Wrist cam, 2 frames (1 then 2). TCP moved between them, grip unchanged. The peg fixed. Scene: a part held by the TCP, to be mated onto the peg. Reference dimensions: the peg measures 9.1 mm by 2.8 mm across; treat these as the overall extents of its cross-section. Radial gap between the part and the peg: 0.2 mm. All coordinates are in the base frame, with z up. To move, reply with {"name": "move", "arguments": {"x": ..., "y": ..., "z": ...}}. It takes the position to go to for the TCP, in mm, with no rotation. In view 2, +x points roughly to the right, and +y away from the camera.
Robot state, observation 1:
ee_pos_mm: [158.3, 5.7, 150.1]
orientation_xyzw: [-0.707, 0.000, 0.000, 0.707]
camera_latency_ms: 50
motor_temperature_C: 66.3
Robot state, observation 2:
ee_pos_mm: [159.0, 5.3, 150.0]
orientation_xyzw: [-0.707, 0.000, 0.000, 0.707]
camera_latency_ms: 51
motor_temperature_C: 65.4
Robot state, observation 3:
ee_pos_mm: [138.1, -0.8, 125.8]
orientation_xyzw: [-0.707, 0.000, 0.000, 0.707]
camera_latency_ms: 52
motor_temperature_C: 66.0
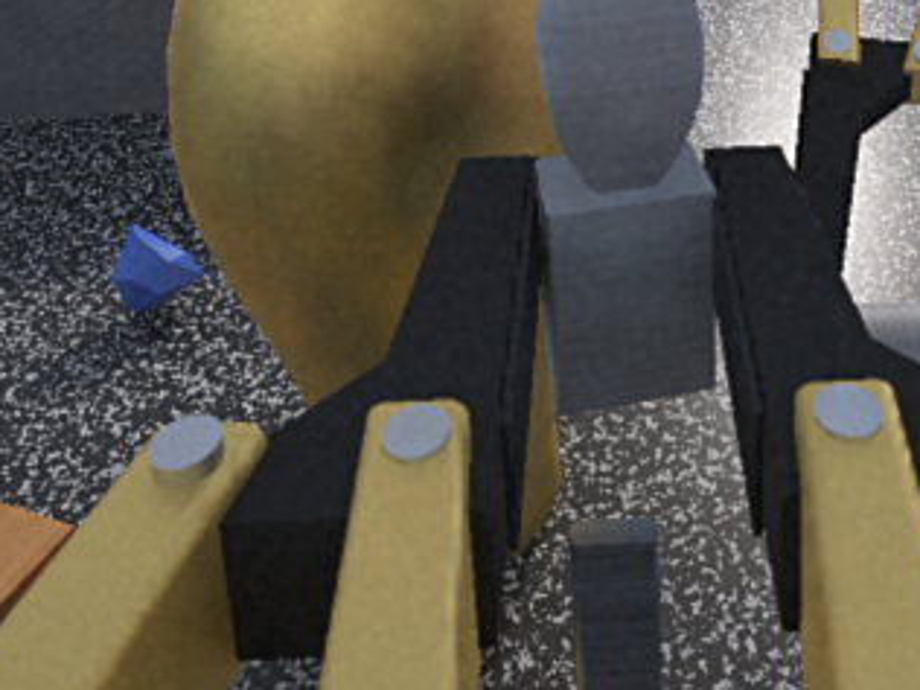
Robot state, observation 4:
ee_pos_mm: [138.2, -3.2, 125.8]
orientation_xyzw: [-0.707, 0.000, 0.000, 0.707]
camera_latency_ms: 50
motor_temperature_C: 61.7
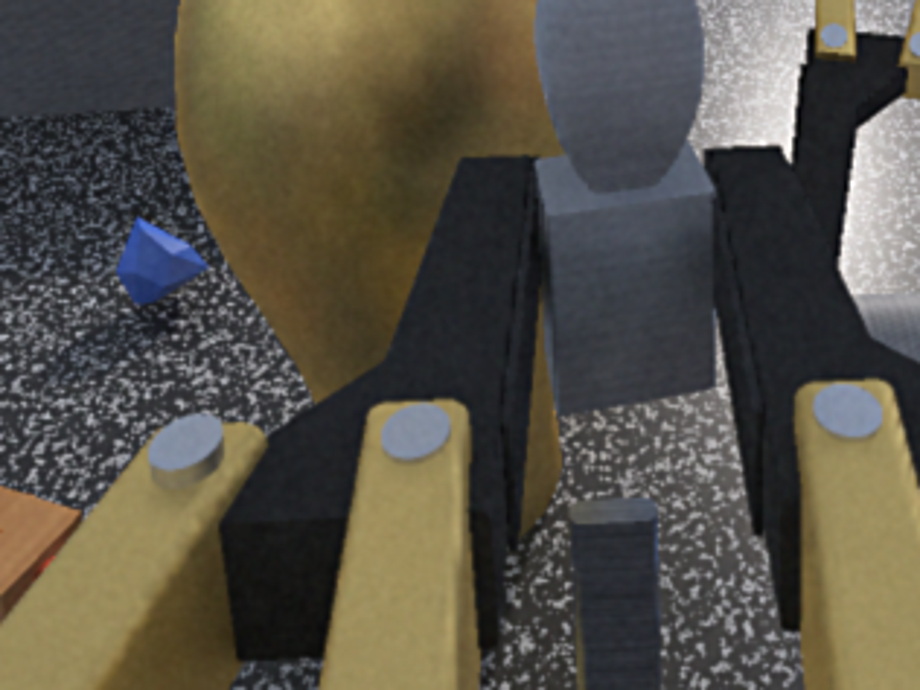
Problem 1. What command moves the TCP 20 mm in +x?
{"name": "move", "arguments": {"x": 158.2, "y": -3.2, "z": 125.8}}
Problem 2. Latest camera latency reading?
50 ms
